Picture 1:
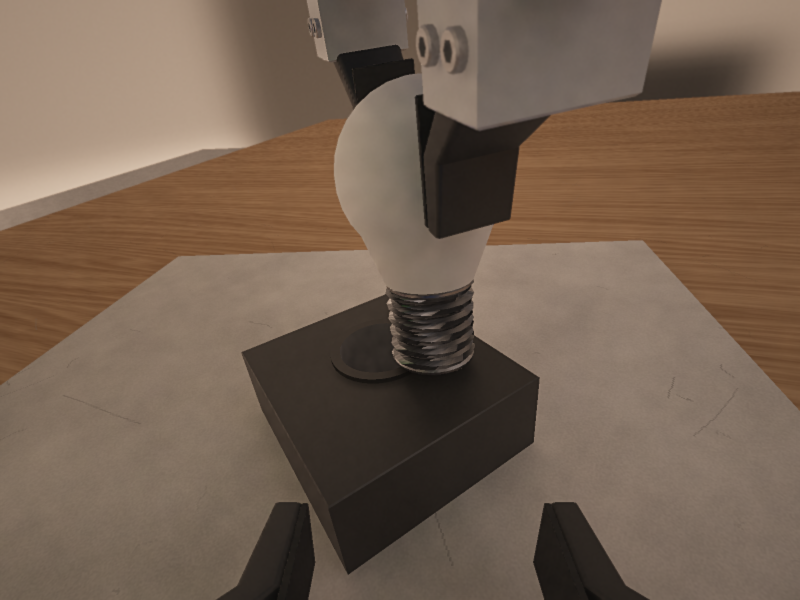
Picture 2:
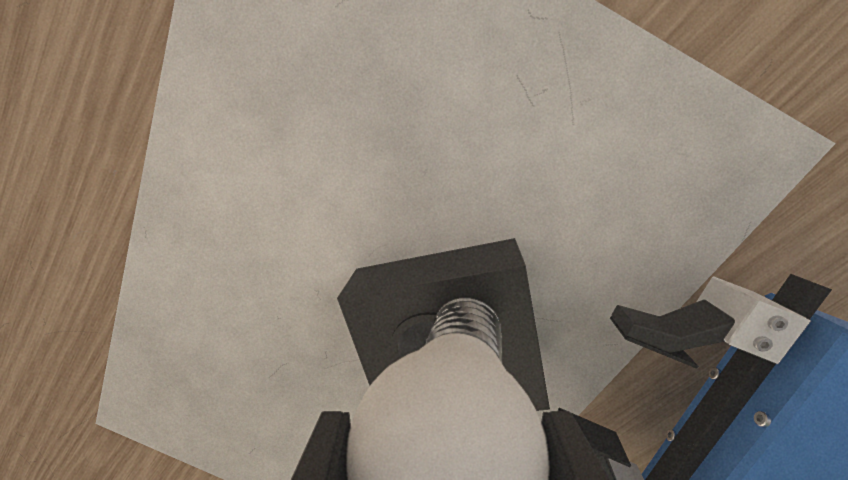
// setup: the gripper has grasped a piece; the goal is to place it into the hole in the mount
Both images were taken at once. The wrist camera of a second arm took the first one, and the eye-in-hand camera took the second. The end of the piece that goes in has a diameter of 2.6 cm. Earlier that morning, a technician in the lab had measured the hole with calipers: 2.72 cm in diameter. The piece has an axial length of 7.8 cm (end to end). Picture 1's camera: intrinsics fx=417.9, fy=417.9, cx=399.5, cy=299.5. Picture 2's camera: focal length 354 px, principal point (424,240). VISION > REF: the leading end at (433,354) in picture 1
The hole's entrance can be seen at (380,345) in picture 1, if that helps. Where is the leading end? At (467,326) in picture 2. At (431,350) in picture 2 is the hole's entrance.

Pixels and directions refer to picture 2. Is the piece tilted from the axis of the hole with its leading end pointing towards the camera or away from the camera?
Away

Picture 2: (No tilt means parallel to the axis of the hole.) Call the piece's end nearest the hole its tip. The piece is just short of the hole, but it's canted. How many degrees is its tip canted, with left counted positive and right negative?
-6°

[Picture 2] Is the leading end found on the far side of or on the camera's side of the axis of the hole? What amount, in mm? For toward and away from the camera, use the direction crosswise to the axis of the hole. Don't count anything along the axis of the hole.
13.9 mm to the camera's side

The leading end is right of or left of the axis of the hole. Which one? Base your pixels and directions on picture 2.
Right

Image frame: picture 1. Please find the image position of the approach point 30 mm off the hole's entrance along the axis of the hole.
(368,265)

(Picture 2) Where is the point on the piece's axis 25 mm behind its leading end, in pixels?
(460,367)

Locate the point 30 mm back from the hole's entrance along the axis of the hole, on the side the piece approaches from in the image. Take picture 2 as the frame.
(423,410)

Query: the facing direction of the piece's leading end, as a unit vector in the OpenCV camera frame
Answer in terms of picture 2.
[0.21, -0.30, 0.93]

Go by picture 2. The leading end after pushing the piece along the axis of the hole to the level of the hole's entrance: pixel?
(467,324)

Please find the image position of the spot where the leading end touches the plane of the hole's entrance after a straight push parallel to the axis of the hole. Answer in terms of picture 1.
(433,358)

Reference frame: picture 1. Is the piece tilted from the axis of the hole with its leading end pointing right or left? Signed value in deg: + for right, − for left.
-1
